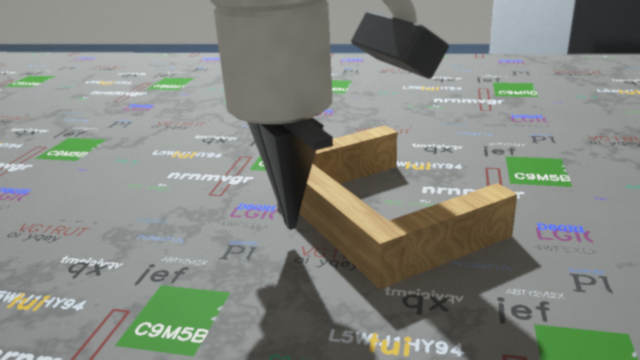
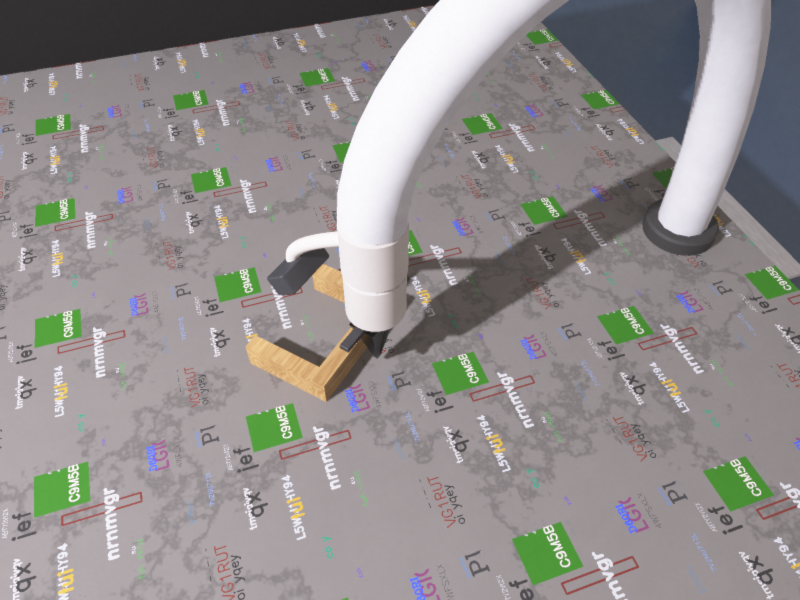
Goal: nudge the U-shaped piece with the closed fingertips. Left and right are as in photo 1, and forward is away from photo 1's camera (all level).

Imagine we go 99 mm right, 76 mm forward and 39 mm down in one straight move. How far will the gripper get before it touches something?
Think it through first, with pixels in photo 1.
Path of the gripper's tip: (290, 227) to (425, 213)
Height above the table: 11 mm to -28 mm
After 16 mm, a finger hits the U-shaped piece at (309, 184).
Answer: About 16 mm
